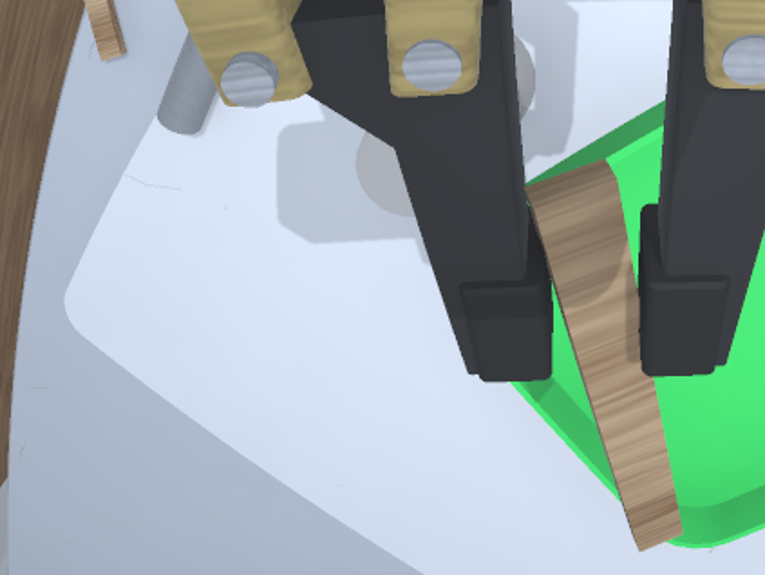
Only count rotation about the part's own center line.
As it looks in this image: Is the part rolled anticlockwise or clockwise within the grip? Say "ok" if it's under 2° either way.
anticlockwise

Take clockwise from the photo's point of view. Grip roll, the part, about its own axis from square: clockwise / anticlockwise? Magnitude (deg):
19° anticlockwise
